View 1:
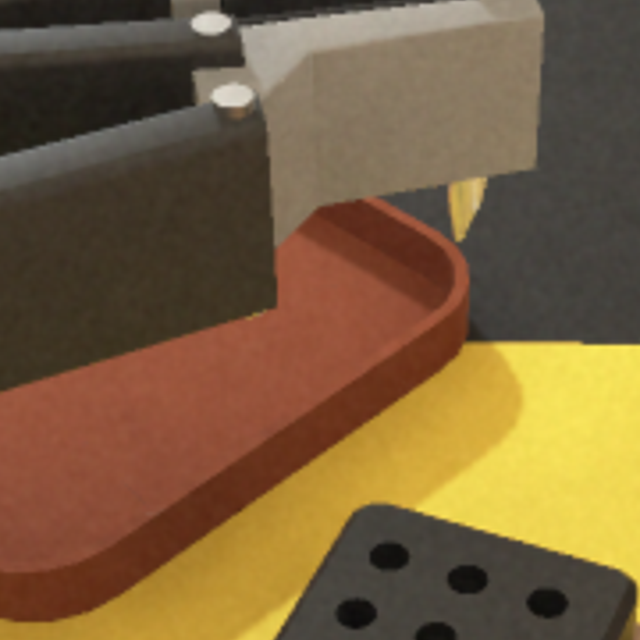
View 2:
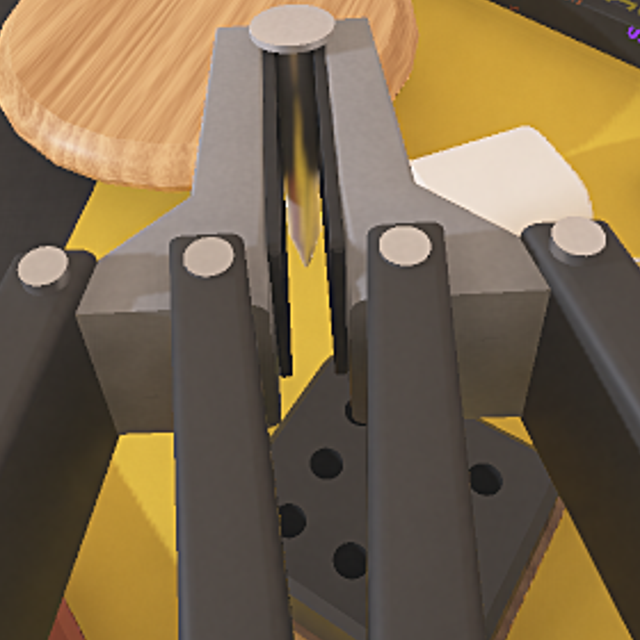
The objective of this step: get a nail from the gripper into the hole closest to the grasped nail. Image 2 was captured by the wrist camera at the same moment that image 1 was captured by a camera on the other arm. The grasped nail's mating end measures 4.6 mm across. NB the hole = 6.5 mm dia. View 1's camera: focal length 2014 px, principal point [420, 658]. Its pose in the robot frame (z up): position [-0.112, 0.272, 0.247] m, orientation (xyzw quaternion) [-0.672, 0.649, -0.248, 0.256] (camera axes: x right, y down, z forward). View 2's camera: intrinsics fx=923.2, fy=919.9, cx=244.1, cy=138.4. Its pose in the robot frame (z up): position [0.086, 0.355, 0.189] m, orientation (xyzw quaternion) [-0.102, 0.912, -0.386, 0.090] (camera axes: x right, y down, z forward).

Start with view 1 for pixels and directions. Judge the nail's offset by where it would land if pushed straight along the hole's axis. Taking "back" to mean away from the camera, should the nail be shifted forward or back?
forward
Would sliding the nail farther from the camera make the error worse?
Yes
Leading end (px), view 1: [457, 240]
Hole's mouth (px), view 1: [467, 579]
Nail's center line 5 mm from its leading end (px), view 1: [462, 209]
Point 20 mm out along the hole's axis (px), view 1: [470, 486]
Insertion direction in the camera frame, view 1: [0.00, 0.67, 0.75]
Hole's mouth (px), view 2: [326, 463]
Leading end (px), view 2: [306, 265]
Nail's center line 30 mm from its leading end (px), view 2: [295, 91]
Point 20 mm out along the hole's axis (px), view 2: [323, 409]
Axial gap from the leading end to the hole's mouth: 64.1 mm
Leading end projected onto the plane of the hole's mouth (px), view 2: [320, 475]
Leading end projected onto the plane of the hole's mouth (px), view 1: [451, 576]
